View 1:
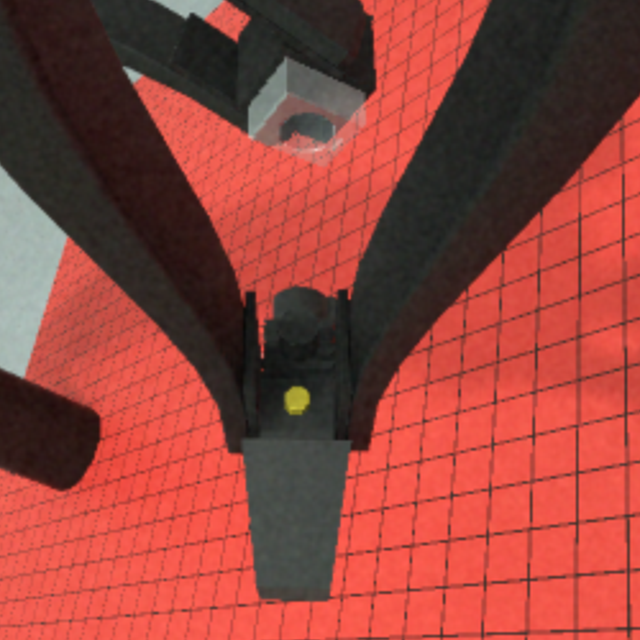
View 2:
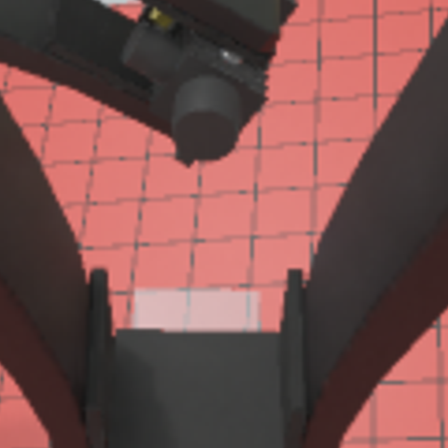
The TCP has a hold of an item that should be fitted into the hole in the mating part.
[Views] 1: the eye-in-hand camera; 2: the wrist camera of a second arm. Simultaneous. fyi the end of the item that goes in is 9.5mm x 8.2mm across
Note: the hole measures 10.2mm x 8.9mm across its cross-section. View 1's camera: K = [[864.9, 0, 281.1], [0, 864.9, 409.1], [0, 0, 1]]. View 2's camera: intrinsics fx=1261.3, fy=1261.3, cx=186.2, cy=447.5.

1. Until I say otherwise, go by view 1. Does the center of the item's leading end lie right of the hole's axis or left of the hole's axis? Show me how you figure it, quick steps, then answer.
Tip at (300, 299), hole at (306, 133)
Gap along the axis ≈ 31.6 mm
Pushed straight in, it lands at (297, 133)
Its miss has a component of 9.3 px left
Scale that way ≈ 6.08 px/mm
Offset = 9.3 / 6.08 = 1.5 mm
Answer: left
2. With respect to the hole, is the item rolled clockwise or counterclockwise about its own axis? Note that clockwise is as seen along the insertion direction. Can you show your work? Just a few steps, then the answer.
Across its tip, its midline runs from (270, 298) to (330, 299)
Matched to the hole, that would run from (274, 291) to (325, 307)
So it's rolled about 32° counterclockwise
Answer: counterclockwise
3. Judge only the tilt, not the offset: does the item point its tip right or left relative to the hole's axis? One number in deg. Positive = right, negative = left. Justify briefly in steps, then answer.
Tip at (300, 299)
30 mm back along its center line: (296, 492)
If it were straight, that would be at (303, 490)
The difference has a component of 7.6 px left
At about 7.31 px/mm, that's 7.6 / 7.31 = 1.0 mm
Its back end leans asin(1.0 / 30) = 2° that way, so its tip points right
Answer: 2
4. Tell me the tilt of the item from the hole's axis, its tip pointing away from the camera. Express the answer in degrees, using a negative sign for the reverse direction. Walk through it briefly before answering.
If it were straight, the item would be seen about 59° from end-on
It's seen about 62° from end-on
Its back end leans 62 - 59 = 3° away from the camera, so its tip points toward the camera
Answer: -3
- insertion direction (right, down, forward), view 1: [-0.01, -0.92, 0.40]
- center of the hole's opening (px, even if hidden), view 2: (196, 338)
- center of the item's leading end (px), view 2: (204, 136)
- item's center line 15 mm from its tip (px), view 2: (211, 61)
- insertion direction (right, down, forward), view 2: [-0.01, 0.79, -0.62]
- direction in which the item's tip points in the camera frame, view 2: [-0.07, 0.79, -0.61]
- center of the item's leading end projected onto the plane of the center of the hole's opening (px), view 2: (203, 329)
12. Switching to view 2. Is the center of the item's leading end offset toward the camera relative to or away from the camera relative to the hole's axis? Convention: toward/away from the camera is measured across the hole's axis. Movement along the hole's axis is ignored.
toward
